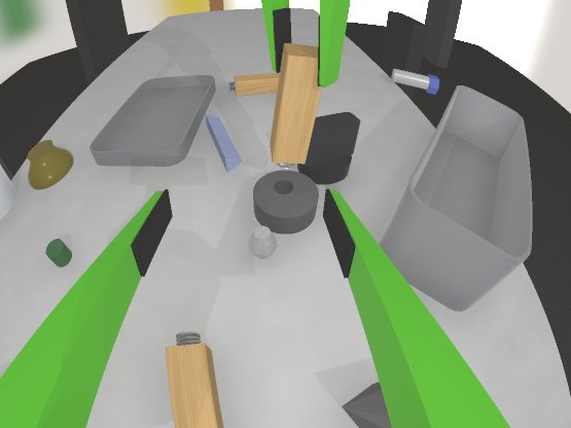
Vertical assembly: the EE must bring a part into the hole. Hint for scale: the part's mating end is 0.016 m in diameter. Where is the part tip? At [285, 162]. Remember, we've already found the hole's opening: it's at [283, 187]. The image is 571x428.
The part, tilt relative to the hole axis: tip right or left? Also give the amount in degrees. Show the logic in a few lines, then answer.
Tip at [285, 162]
50 mm back along its center line: [295, 106]
If it were straight, that would be at [287, 104]
The difference has a component of 8.0 px right
At about 1.52 px/mm, that's 8.0 / 1.52 = 5.3 mm
Its tail end leans asin(5.3 / 50) = 6° that way, so its tip points left
Final answer: Left, 6°
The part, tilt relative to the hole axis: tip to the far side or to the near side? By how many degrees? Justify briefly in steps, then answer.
If it were straight, the part would be seen about 50° from end-on
It's seen about 49° from end-on
Its tail end leans 50 - 49 = 1° to the near side, so its tip points to the far side
Final answer: Far side, 1°
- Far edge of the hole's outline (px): [284, 180]
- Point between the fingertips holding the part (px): [303, 76]
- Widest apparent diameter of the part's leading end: 19 px
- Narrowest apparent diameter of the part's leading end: 12 px
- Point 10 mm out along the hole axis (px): [284, 178]
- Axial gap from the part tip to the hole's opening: 26.9 mm
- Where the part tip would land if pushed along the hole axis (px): [284, 187]
